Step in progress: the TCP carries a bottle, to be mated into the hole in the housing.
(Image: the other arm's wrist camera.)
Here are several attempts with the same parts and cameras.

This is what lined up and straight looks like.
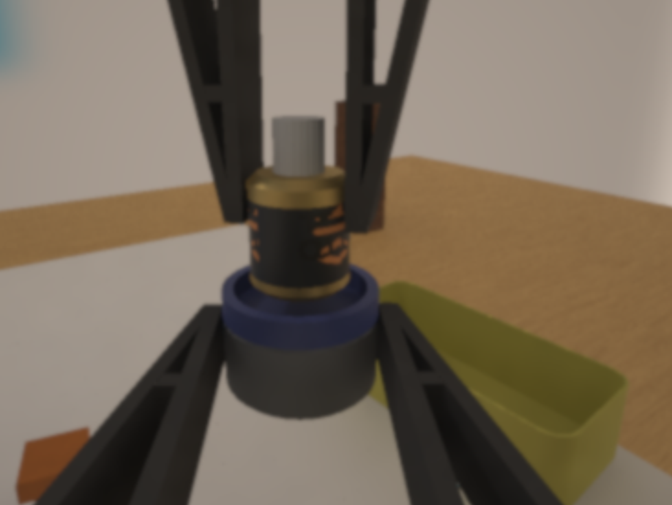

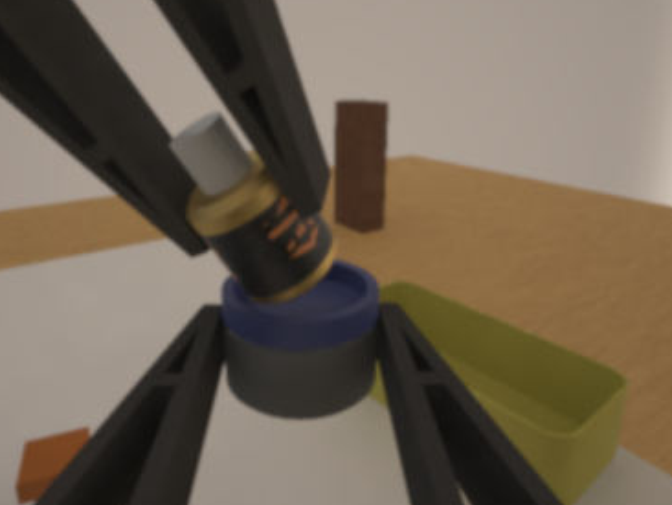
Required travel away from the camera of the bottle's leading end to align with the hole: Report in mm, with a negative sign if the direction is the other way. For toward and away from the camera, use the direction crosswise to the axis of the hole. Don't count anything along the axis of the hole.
4.3
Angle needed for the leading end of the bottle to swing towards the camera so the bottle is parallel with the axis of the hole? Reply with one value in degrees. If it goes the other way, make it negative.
14
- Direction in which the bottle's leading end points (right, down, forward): [0.49, 0.76, 0.43]

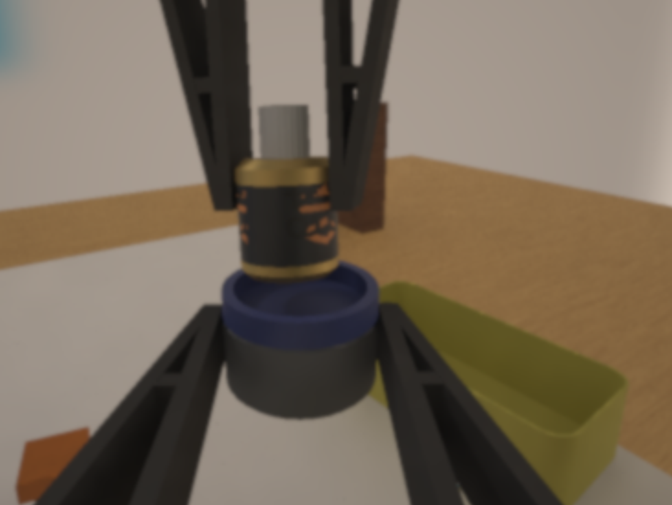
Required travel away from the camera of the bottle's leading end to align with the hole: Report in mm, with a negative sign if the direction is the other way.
-1.7
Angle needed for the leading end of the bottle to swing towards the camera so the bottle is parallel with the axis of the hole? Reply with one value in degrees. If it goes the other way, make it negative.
-8
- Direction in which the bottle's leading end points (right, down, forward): [0.04, 0.99, 0.12]

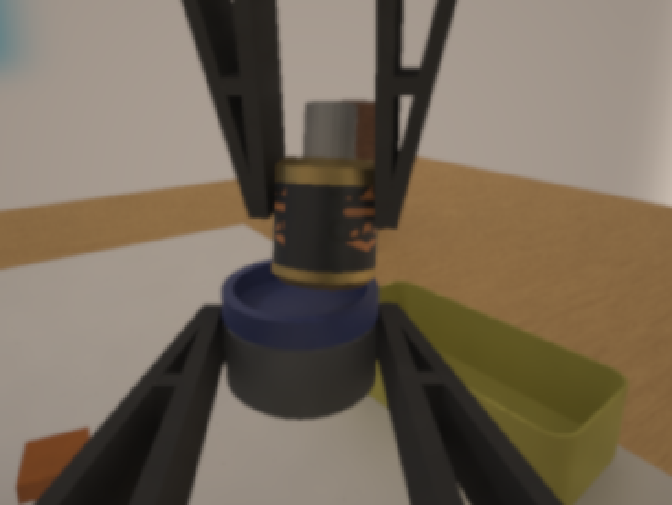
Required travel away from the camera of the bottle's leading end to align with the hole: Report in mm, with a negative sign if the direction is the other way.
5.5
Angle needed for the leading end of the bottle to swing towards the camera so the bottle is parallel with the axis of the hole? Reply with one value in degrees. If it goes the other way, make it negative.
-11
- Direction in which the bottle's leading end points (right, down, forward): [-0.04, 1.00, 0.07]

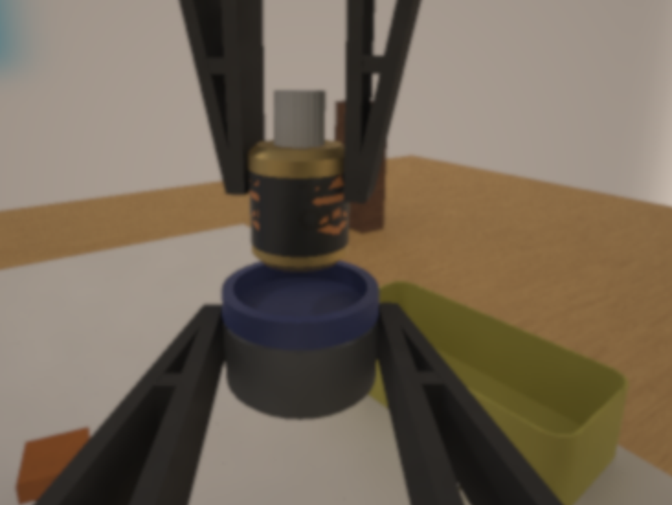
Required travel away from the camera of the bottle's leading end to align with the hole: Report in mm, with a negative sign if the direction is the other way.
-3.6
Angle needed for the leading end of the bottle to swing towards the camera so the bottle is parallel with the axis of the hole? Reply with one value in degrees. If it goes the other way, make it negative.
0
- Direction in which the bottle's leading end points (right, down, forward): [0.00, 0.97, 0.25]

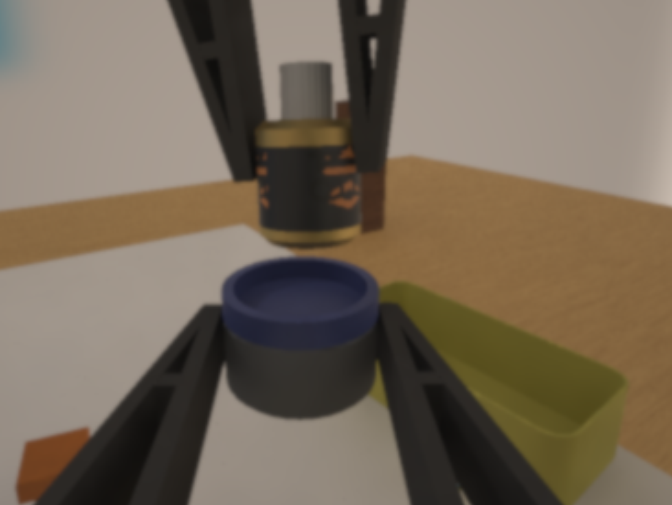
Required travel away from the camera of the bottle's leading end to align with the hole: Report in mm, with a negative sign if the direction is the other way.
0.6
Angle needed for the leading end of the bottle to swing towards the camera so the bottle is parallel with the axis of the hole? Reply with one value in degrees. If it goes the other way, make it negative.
-6
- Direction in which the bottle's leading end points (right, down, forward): [0.03, 0.99, 0.14]

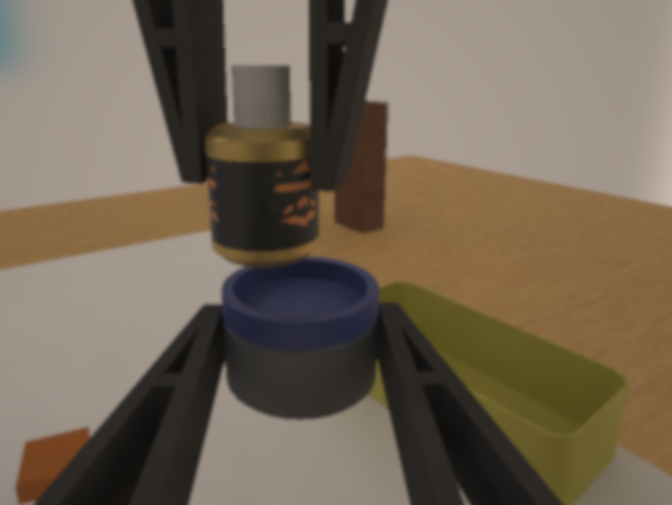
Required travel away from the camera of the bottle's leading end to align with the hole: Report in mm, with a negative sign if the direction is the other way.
6.5
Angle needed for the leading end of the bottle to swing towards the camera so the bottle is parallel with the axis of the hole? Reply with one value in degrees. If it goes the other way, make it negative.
0
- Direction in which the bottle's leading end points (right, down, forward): [0.01, 0.97, 0.25]

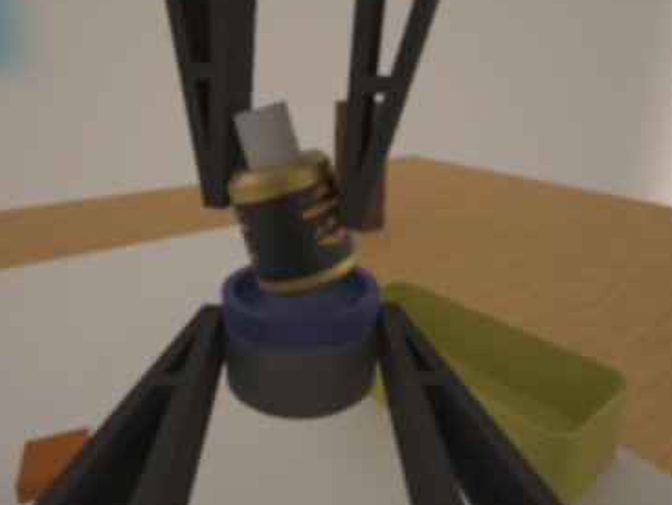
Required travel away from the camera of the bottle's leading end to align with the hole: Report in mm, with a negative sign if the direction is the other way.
4.4
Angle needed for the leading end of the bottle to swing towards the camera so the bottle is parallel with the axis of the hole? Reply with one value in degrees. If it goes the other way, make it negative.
-3
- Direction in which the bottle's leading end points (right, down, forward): [0.28, 0.94, 0.19]
